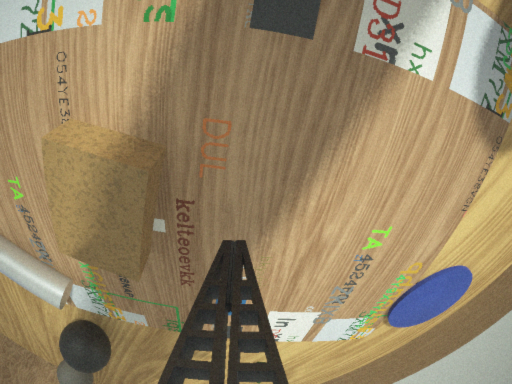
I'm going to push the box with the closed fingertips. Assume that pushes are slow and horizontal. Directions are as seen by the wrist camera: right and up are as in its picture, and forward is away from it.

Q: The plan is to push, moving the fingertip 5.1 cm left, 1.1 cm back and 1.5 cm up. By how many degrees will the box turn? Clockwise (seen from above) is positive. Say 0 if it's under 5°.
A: 0
